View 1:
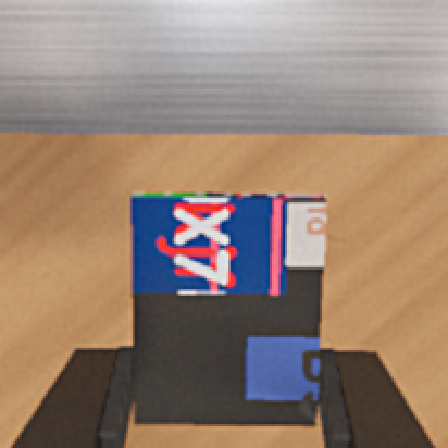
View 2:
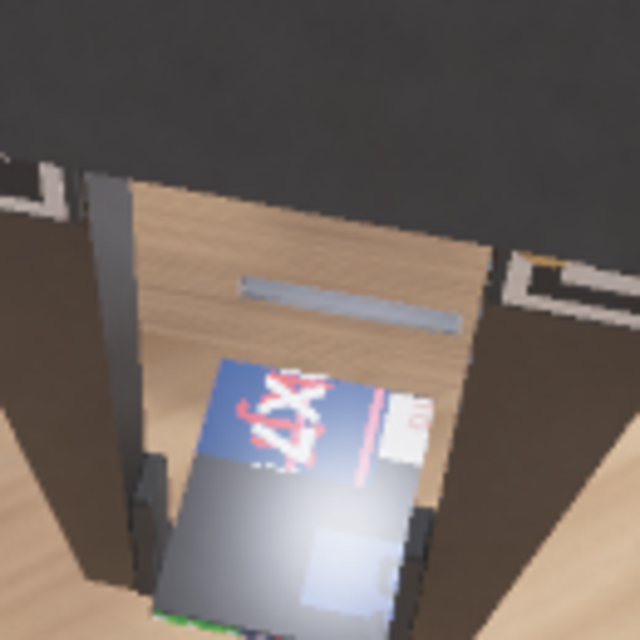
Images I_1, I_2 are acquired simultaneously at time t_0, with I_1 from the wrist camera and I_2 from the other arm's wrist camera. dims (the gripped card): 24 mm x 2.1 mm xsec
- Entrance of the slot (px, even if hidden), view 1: (232, 98)
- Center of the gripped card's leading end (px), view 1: (229, 195)
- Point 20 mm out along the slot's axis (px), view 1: (231, 251)
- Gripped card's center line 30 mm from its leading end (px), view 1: (225, 408)
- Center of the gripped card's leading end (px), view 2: (327, 382)
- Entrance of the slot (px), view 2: (349, 305)
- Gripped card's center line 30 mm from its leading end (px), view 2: (269, 621)
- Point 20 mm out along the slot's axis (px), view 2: (316, 447)
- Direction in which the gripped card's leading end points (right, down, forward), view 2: [0.21, -0.83, 0.52]
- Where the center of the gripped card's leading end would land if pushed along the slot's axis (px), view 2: (346, 298)
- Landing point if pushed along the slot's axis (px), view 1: (229, 100)
